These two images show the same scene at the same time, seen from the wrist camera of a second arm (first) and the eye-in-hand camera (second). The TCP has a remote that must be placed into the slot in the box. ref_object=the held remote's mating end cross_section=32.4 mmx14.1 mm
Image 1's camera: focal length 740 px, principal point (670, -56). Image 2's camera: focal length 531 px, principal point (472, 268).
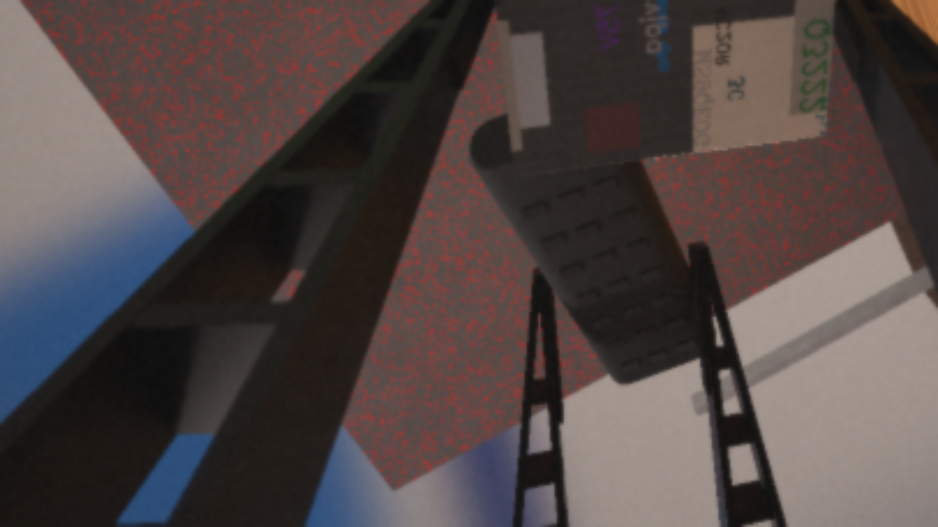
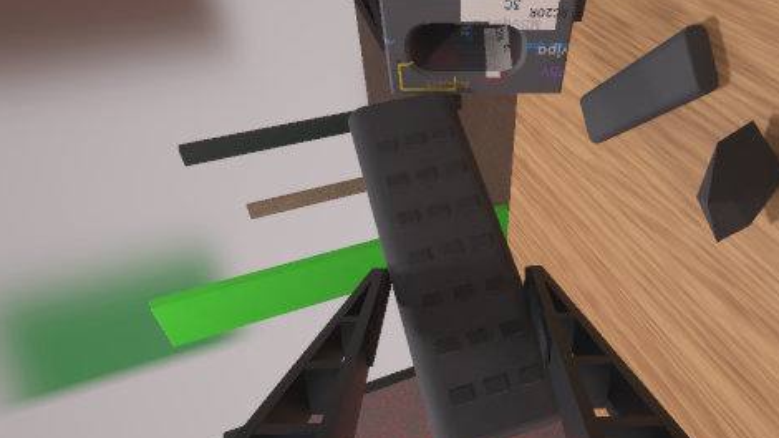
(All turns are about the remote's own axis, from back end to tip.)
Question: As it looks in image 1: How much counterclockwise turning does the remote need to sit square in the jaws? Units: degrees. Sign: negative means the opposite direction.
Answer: -2
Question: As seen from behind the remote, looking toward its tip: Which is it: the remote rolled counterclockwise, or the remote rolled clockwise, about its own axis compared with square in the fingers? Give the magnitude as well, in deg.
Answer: Clockwise, 2°
